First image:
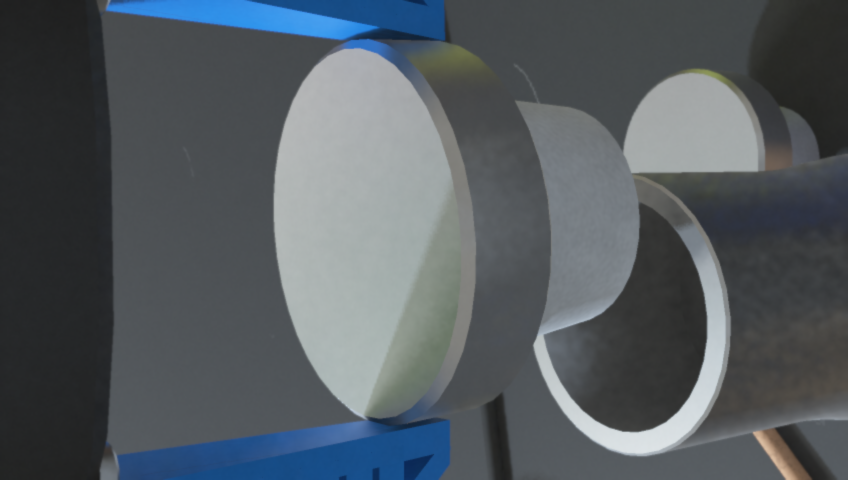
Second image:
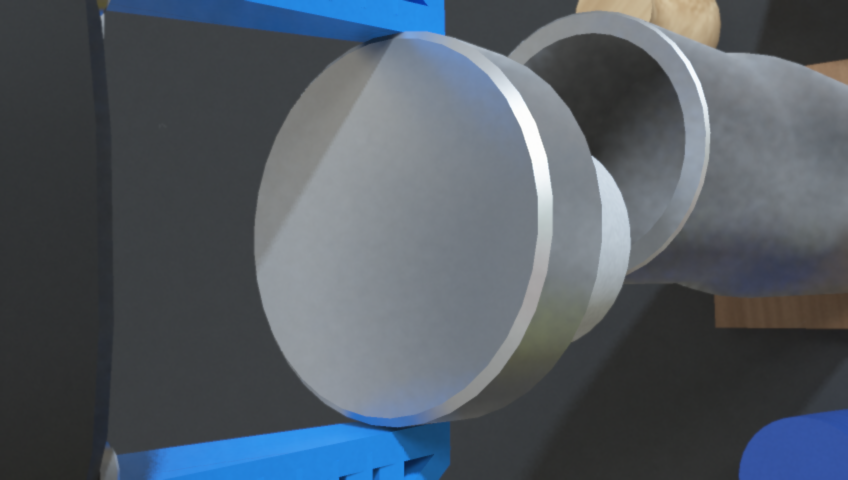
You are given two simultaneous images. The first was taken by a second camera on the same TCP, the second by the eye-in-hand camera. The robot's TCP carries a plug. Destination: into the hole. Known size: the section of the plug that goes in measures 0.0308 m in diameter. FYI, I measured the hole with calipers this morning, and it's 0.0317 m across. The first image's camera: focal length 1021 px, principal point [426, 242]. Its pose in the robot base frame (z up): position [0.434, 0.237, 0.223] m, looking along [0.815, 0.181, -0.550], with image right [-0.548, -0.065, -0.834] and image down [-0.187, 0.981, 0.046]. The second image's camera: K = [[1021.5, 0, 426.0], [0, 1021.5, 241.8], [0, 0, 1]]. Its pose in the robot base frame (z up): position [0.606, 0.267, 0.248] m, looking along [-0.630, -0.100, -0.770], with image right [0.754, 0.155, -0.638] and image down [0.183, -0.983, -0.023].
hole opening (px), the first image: [615, 314]
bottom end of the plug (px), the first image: [561, 215]
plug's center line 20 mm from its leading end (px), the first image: [432, 227]
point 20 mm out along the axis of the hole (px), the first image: [497, 327]
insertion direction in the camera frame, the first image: [0.83, -0.05, 0.55]
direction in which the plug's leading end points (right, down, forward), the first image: [0.83, -0.09, 0.55]
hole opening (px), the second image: [579, 147]
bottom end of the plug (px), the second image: [536, 244]
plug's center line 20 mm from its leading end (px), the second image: [441, 233]
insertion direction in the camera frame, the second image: [0.64, 0.02, 0.77]
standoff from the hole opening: 9.5 mm
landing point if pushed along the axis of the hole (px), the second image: [574, 245]
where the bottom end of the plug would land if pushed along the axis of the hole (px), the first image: [615, 213]

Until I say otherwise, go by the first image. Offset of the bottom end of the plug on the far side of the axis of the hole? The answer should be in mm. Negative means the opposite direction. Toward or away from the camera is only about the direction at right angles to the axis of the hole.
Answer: -1.6

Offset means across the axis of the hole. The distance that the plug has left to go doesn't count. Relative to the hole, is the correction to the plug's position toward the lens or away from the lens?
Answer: Away from the lens

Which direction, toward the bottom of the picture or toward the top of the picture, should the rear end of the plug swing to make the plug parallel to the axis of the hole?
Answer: up

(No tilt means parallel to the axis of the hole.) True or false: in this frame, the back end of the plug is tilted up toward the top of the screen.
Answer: False
